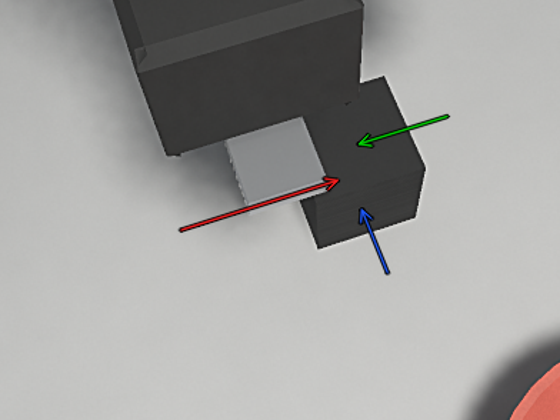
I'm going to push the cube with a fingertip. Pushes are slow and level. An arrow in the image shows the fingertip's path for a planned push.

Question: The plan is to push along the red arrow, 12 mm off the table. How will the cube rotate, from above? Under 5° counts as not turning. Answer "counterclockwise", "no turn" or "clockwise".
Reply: no turn
